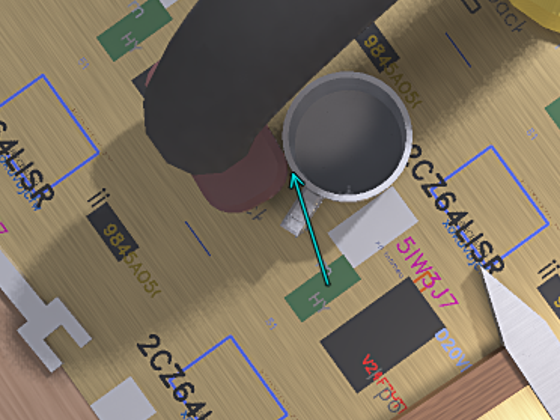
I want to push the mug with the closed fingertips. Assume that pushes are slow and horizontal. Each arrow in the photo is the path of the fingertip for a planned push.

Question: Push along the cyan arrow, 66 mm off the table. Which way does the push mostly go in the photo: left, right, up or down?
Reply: up

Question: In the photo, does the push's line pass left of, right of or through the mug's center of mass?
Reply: Left of it

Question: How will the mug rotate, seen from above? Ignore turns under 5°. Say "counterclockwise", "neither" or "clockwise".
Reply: clockwise
